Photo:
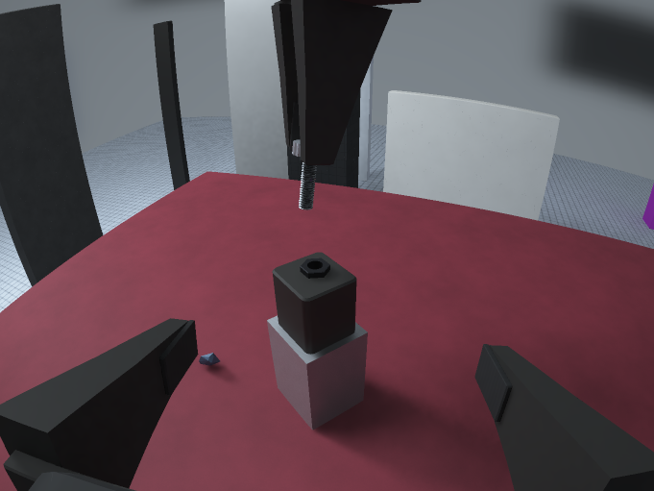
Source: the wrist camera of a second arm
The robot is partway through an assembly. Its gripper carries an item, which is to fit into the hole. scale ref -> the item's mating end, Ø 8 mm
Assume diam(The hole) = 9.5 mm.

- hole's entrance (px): (315, 265)
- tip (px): (305, 207)
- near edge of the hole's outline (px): (315, 269)
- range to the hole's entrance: 23.6 cm
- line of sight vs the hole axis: 57°
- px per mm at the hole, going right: 1.7
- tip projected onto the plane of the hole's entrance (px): (308, 266)
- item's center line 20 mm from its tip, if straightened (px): (304, 173)
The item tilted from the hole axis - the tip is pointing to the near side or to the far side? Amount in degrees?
near side, 5°
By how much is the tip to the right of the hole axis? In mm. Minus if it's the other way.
-4
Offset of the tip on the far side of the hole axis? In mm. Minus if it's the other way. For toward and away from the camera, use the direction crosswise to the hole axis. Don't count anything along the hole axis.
-1
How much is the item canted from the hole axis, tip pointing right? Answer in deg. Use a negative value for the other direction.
-7
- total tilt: 8°
